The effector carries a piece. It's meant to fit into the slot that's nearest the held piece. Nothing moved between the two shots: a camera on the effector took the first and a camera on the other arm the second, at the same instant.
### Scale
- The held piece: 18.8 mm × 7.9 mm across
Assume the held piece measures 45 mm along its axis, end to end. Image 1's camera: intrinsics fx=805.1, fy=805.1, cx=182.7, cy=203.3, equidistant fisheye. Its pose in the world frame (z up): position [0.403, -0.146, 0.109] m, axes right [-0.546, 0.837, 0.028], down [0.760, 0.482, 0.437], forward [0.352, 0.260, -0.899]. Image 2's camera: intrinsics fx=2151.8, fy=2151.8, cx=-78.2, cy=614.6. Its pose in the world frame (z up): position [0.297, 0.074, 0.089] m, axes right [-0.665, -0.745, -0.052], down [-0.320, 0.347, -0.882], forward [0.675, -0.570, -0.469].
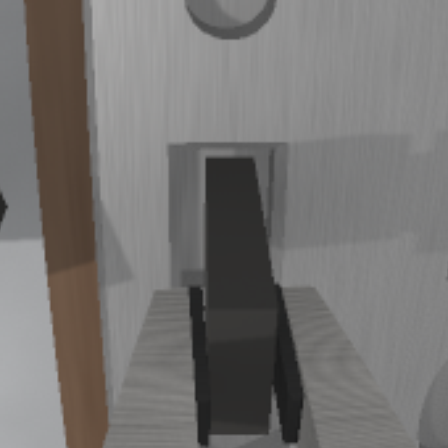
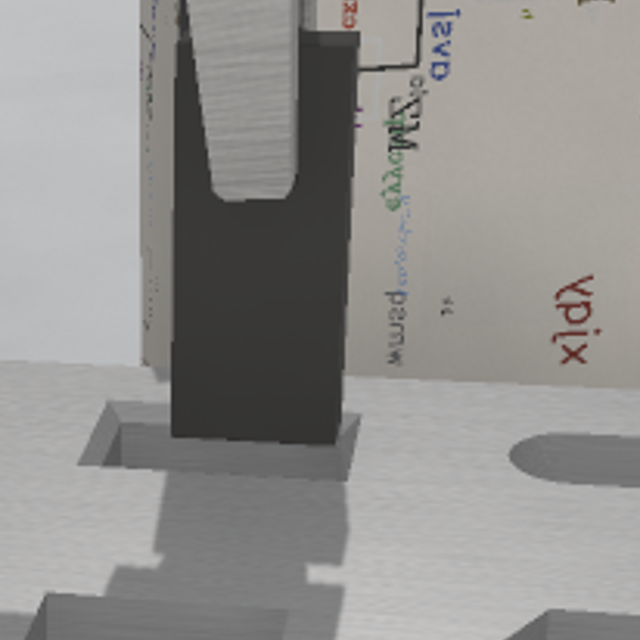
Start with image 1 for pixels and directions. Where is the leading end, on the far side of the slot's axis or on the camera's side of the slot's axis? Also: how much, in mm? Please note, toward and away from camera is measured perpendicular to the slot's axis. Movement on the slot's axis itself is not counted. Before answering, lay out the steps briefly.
Image 1: leading end at [228, 208], slot at [227, 226]
Image 2: leading end at [256, 430], slot at [222, 438]
Let g be the gap along the axis, d the offset away from image 1's camera, and s the offset to the right in image 1
s ≈ 0.7 mm
In image 1 it looks -2.8 mm out along the axis: 0.47 g + 0.88 d = -2.8
In image 2 it looks 1.0 mm out along the axis: 0.92 g - 0.02 d - 0.4 s = 1.0
Solving: g = 1.3 mm, d = -3.9 mm
Final answer: 3.9 mm to the camera's side
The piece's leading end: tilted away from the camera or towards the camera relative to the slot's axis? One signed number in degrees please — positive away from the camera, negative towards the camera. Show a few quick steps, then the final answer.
Leading end at [228, 208]
30 mm back along its center line: [235, 308]
If it were straight, that would be at [245, 308]
The difference has a component of 1.7 px towards the camera
At about 6.2 px/mm, that's 1.7 / 6.2 = 0.3 mm
Its tail end leans asin(0.3 / 30) = 1° that way, so its leading end points away from the camera
Final answer: 1
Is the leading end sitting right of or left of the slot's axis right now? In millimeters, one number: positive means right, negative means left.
0.7
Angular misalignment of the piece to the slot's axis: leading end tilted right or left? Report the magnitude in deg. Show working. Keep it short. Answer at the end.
Leading end at [228, 208]
30 mm back along its center line: [235, 308]
If it were straight, that would be at [245, 308]
The difference has a component of 9.9 px left
At about 7.49 px/mm, that's 9.9 / 7.49 = 1.3 mm
Its tail end leans asin(1.3 / 30) = 2° that way, so its leading end points right
Final answer: 2 deg right
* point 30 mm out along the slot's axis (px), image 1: [243, 326]
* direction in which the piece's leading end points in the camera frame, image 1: [0.02, -0.44, 0.90]
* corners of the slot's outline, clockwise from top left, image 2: [121, 406], [343, 418], [331, 473], [97, 459]
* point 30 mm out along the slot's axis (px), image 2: [225, 188]
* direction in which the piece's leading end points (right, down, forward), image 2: [0.04, 0.90, 0.43]
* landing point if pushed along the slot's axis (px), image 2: [256, 440]
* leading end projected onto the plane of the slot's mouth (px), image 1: [227, 205]
